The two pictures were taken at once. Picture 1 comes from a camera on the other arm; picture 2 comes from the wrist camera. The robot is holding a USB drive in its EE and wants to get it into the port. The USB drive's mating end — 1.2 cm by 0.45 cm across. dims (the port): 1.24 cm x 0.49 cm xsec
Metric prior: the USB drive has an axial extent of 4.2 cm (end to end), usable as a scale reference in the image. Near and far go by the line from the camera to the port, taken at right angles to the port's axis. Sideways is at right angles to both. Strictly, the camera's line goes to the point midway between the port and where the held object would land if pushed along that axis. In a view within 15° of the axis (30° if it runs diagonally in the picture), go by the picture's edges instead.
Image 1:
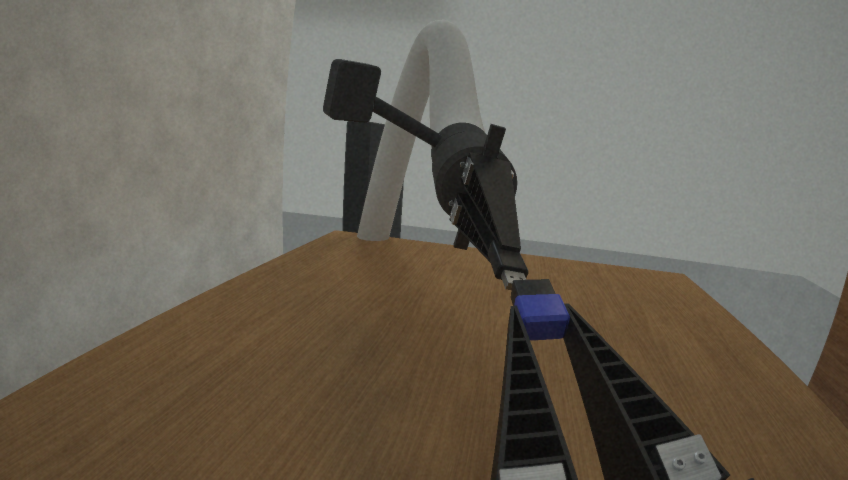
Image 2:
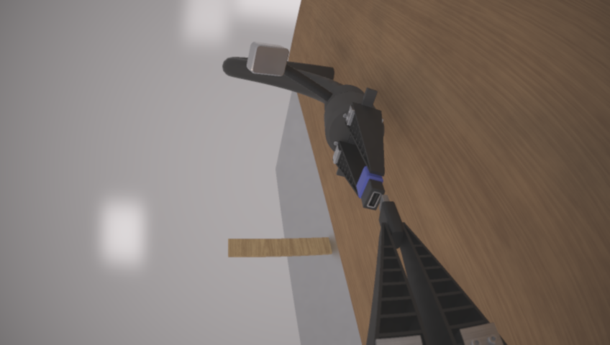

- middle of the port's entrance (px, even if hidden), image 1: (529, 288)
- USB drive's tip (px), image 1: (517, 287)
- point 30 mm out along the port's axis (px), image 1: (517, 257)
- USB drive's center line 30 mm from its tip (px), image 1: (505, 257)
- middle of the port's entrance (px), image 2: (374, 199)
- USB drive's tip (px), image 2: (383, 201)
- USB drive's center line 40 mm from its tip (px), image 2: (395, 238)
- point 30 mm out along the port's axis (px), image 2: (381, 226)
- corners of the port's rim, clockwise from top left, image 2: (374, 192), (380, 193), (373, 207), (367, 205)
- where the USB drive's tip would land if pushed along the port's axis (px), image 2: (381, 196)
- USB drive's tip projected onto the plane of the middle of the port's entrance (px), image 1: (520, 295)
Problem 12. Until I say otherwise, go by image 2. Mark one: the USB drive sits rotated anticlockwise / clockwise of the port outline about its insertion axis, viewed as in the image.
anticlockwise
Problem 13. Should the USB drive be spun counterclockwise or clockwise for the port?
Clockwise
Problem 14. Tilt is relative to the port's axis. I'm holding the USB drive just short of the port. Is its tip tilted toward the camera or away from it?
Away from the camera.
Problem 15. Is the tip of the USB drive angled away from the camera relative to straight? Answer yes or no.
yes
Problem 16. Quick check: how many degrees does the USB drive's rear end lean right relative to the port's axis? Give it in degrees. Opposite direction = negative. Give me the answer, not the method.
+1
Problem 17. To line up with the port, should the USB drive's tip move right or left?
left
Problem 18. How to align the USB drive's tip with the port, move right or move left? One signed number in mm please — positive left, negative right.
+5.9
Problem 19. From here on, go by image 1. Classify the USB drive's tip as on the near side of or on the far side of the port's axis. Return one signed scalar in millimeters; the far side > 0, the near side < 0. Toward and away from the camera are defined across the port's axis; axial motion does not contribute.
+2.0
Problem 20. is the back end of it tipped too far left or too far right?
left
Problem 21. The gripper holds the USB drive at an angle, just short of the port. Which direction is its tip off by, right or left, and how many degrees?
Right, 2 degrees
